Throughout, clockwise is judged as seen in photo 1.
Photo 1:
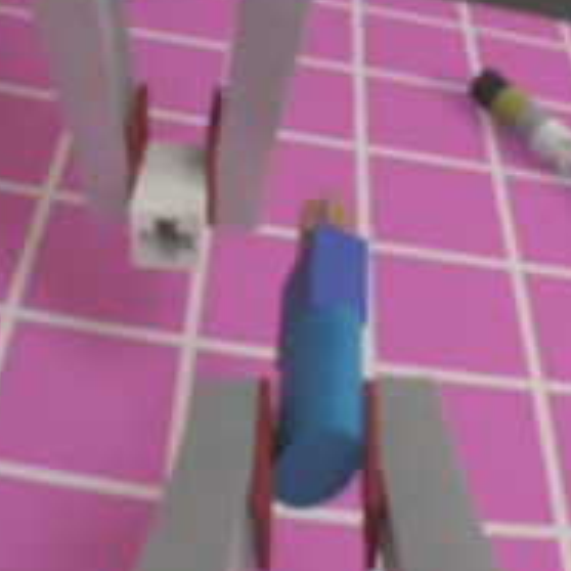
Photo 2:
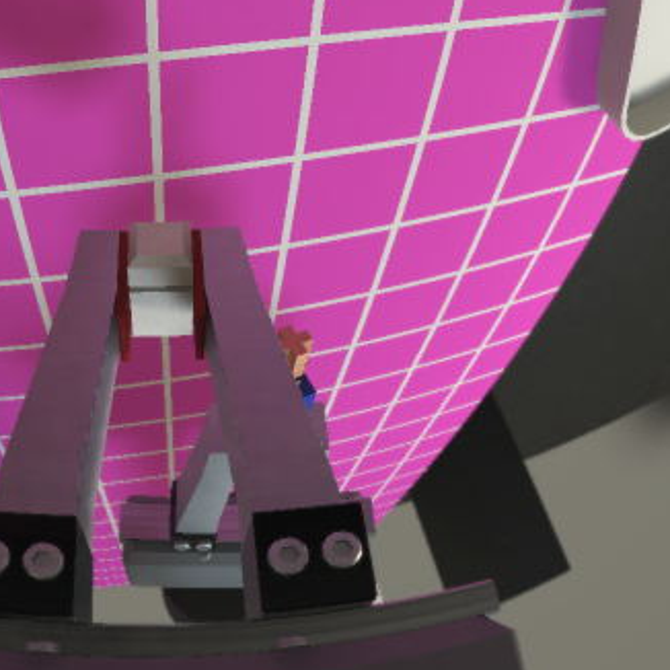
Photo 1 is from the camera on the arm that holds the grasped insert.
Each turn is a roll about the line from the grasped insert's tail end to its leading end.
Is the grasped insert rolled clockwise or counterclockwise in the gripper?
Clockwise
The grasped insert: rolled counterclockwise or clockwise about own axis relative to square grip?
Clockwise
